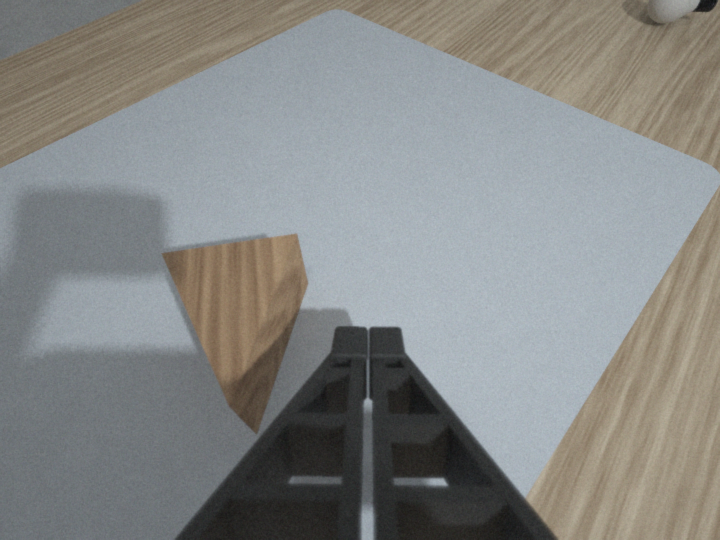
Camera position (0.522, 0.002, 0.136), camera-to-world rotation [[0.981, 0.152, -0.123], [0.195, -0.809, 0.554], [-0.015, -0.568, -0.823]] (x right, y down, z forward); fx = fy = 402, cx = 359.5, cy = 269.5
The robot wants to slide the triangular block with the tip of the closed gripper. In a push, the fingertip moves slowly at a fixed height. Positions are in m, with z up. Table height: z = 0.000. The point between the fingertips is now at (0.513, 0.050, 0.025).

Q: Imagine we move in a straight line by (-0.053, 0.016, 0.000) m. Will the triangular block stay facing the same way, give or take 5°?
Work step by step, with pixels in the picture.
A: The push goes from (368, 347) to (222, 275).
In the picture, it goes mostly left.
The center of mass is at (242, 313). Projected to the push's height, it's at (235, 299).
The push's line passes above the center of mass.
Pushing left, above the center of mass, turns it counterclockwise.
Answer: No

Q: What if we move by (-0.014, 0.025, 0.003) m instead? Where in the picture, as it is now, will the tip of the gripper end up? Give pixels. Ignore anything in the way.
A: (340, 266)

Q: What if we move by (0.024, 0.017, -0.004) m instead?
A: (451, 318)

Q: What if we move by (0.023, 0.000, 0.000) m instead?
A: (445, 361)
